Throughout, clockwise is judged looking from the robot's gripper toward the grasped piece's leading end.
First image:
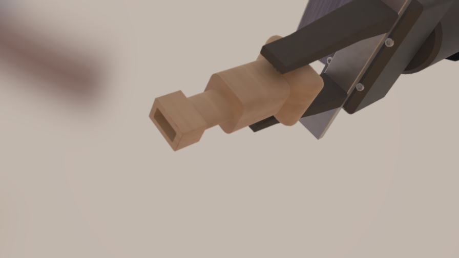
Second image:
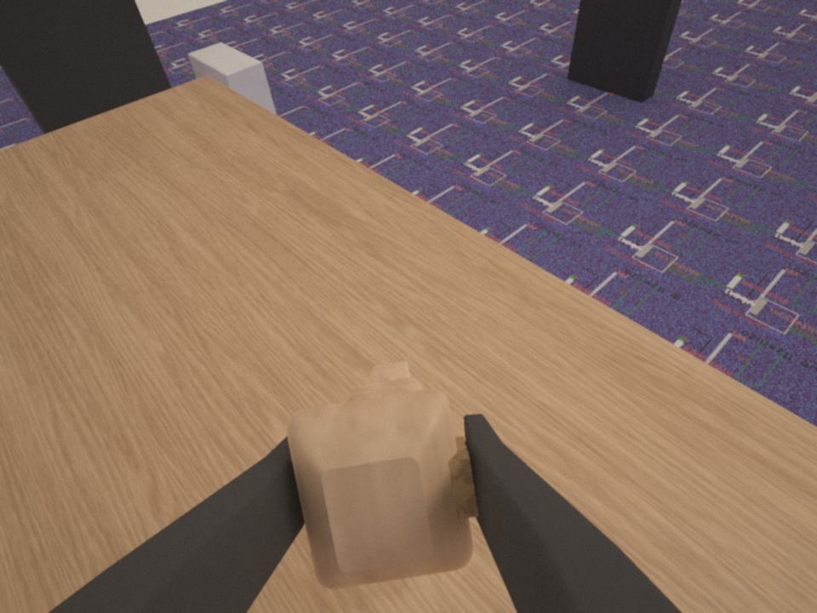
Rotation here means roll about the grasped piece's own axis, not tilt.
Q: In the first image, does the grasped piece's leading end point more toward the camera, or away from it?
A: toward
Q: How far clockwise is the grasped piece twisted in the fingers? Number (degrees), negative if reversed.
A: -5
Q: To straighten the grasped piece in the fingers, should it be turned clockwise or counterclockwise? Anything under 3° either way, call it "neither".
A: clockwise
